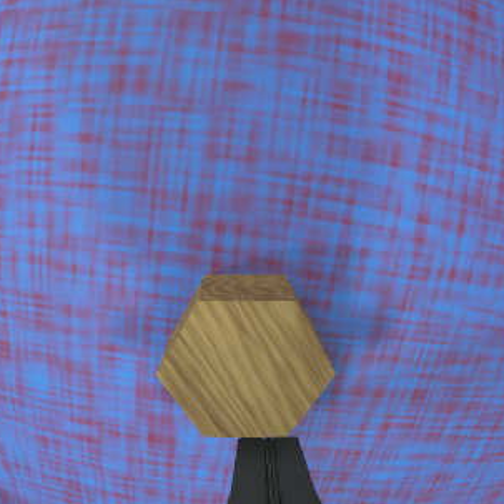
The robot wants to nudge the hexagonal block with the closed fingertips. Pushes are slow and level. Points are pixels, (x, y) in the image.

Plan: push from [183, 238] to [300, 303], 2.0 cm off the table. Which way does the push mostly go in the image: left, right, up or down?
right

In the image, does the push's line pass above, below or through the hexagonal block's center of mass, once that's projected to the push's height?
Above it

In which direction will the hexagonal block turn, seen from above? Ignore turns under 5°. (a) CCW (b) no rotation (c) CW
c
